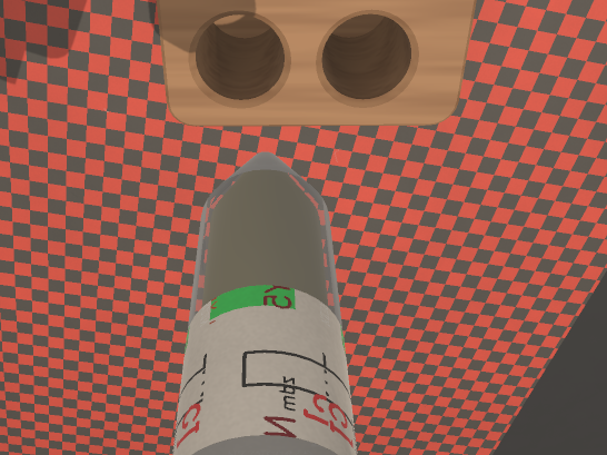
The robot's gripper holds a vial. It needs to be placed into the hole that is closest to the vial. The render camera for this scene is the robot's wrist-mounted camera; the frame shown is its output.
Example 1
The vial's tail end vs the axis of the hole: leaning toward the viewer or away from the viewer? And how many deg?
0.0°
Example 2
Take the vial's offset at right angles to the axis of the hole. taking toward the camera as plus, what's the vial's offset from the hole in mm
+4.5 mm
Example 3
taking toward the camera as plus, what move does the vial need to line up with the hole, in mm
-4.5 mm
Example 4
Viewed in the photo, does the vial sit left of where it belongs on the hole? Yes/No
No
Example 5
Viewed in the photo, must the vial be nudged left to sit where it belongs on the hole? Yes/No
Yes
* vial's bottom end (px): (265, 164)
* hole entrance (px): (239, 61)
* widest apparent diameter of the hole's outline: 90 px
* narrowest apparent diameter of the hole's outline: 85 px
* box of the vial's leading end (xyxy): [251, 151, 279, 176]
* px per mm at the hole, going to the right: 3.2
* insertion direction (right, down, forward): [0.00, -0.63, 0.78]
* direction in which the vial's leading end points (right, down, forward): [0.00, -0.63, 0.78]
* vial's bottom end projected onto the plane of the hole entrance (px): (265, 48)
